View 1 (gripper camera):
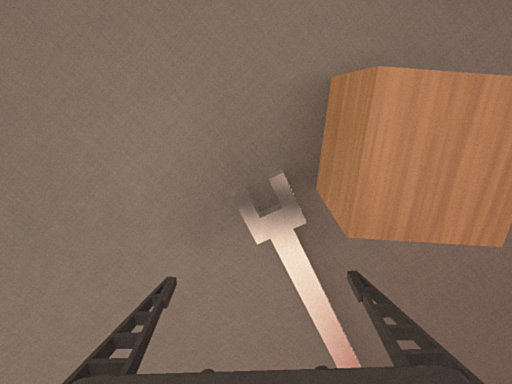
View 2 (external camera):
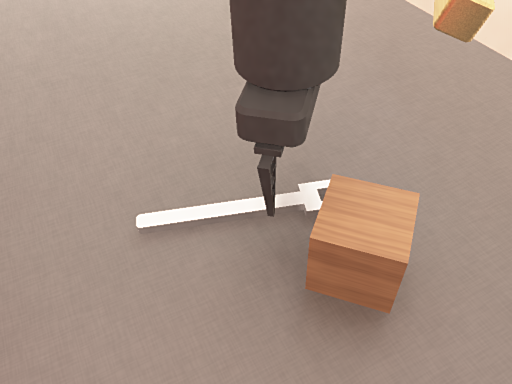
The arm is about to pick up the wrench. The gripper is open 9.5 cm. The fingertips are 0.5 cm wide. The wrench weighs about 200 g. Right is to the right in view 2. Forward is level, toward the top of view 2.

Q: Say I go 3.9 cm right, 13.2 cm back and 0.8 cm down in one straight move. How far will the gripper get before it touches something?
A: About 9.7 cm
